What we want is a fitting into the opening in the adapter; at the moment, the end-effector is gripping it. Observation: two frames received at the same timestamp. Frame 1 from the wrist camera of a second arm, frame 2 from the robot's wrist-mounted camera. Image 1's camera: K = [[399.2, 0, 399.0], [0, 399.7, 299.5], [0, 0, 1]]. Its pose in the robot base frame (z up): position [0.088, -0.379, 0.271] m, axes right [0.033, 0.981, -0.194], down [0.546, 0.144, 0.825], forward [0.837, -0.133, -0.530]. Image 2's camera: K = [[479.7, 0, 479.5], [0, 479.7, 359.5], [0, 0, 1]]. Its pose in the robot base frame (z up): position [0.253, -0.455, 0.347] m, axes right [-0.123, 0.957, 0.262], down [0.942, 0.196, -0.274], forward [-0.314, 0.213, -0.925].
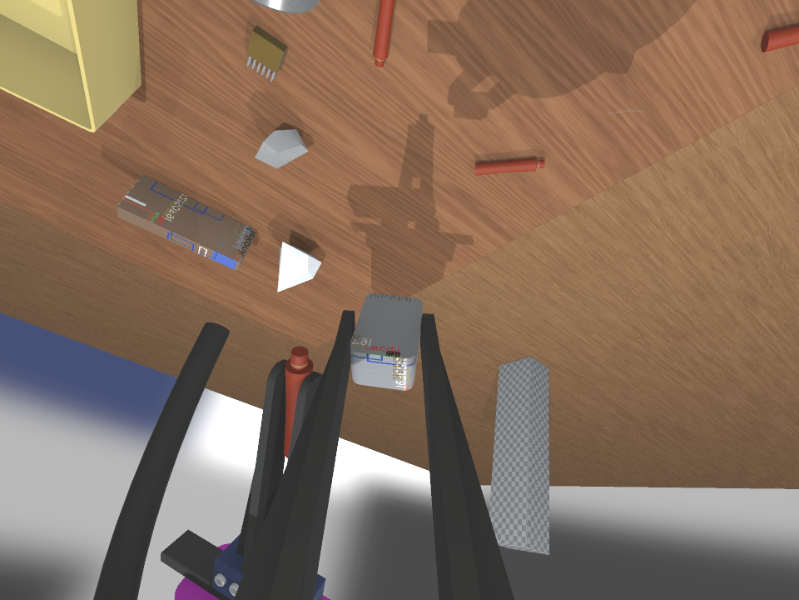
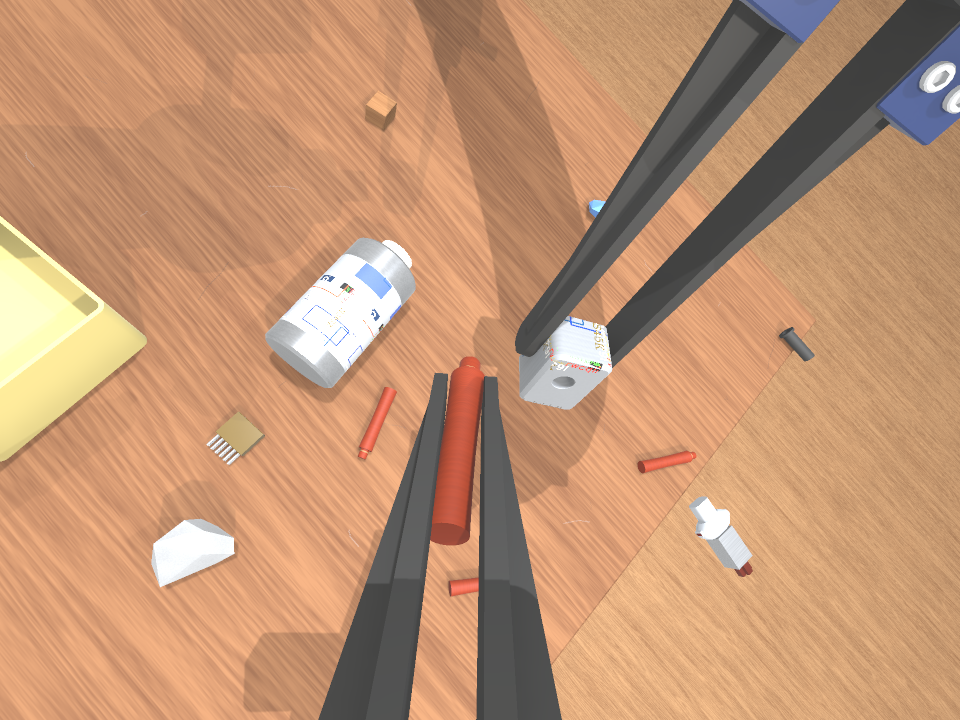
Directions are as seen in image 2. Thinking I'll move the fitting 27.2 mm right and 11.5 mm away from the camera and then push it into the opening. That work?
Not yet. Swing the fitting's back end 12° away from the camera, pivoting on its tip. Then make that move, and slide it straight in.
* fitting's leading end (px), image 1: (299, 351)
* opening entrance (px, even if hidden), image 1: (384, 361)
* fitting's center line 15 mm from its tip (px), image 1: (298, 383)
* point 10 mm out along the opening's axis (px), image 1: (384, 380)
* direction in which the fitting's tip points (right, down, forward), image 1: [0.16, -0.85, -0.50]
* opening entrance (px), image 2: (563, 382)
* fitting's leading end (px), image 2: (470, 363)
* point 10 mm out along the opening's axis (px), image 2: (565, 412)
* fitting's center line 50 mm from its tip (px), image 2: (447, 527)
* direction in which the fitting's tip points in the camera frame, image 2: [0.08, -0.68, 0.73]
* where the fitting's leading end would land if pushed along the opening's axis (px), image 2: (470, 361)
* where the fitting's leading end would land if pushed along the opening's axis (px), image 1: (299, 349)
